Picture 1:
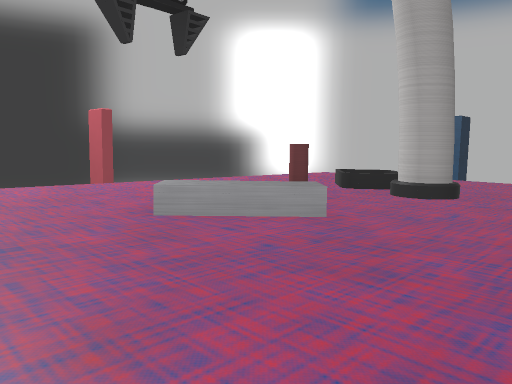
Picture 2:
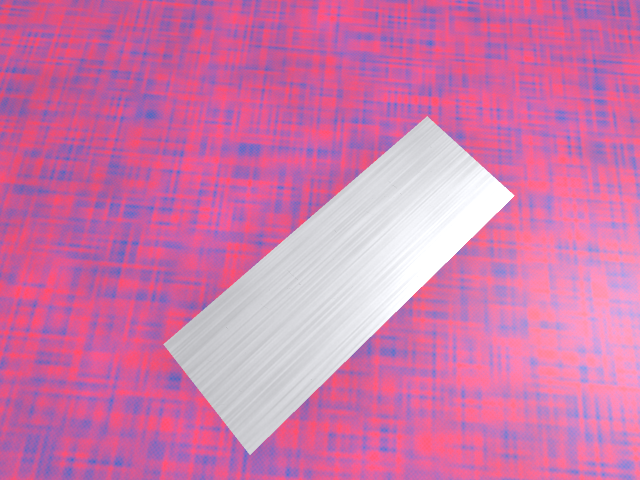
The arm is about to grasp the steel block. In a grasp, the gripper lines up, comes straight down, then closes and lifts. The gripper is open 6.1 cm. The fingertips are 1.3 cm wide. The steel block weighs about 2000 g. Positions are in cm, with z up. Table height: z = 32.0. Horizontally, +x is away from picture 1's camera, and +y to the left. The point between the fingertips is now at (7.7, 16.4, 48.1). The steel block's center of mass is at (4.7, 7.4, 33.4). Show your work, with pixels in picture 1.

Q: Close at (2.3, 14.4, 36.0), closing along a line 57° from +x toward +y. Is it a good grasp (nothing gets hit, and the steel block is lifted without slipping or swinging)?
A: Open fingertips: (141, 170) and (189, 173)
Their height above the table: 4.0 cm
Way in: clear.
Between the pads: nothing. They close 1.1 cm short of it.
Answer: No
